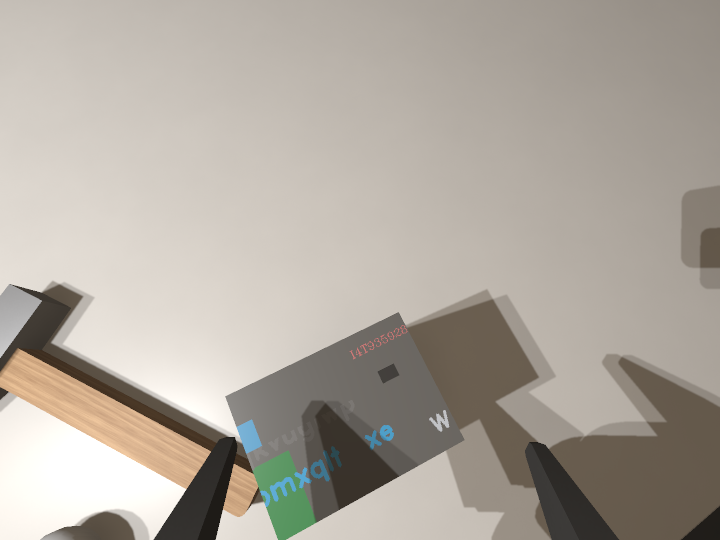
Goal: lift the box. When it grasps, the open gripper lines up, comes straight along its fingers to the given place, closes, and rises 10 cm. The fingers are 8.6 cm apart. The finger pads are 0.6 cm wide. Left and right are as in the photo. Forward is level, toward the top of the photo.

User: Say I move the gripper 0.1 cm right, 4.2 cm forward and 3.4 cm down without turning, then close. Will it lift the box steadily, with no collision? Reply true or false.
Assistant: false
